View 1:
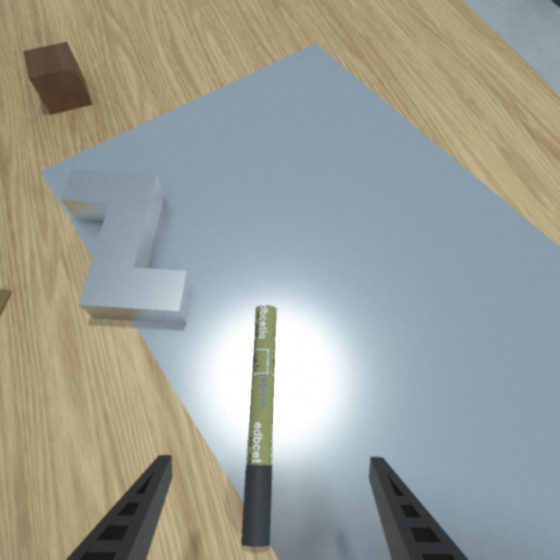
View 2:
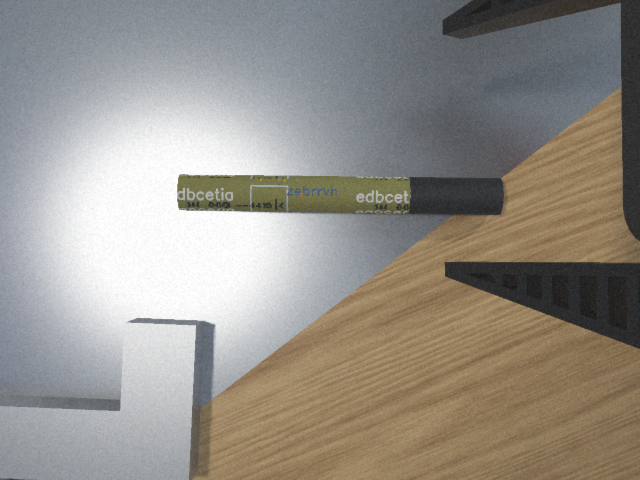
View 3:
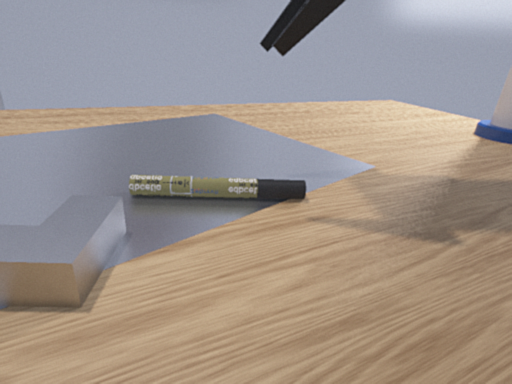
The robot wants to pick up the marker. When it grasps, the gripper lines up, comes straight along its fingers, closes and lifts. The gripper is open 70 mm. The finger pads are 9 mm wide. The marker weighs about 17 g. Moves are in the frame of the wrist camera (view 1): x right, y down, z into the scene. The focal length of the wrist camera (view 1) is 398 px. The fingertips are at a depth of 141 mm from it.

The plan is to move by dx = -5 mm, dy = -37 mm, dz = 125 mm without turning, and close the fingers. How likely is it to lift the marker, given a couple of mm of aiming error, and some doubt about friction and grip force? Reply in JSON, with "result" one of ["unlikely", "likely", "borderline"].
{"result": "unlikely"}

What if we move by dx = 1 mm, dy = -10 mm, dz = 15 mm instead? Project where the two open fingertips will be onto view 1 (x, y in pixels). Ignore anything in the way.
(186, 421) and (363, 422)

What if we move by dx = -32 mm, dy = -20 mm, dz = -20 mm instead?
(49, 430) and (280, 433)

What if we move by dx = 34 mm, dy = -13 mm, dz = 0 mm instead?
(267, 429) and (463, 431)

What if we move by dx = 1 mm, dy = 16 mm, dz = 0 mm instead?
(176, 512) and (373, 513)

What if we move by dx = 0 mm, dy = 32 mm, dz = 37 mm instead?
(194, 499) and (350, 500)

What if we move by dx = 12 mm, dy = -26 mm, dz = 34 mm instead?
(221, 370) and (380, 372)

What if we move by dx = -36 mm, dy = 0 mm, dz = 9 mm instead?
(81, 454) and (268, 456)
